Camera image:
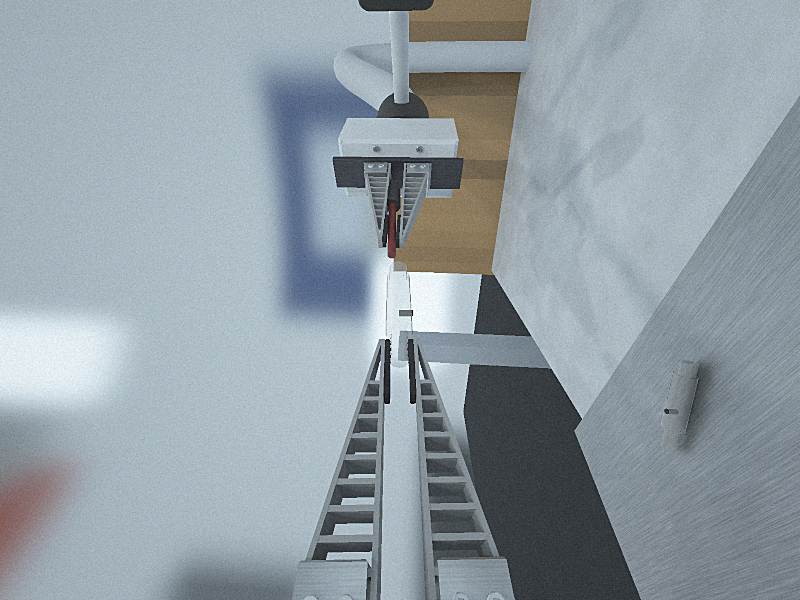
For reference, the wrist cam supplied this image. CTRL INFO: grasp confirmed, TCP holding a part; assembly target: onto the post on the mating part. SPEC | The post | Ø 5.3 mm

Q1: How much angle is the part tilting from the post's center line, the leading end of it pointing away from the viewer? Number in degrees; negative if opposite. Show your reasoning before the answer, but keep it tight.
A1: If it were straight, the part would be seen about 42° from end-on
It's seen about 38° from end-on
Its tail end leans 42 - 38 = 4° toward the viewer, so its leading end points away from the viewer
Final answer: 4
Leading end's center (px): (398, 267)
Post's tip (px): (391, 255)
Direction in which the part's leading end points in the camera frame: [-0.01, -0.69, 0.72]
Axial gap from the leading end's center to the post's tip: 11.8 mm
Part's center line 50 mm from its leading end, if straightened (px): (398, 340)
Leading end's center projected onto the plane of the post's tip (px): (398, 254)
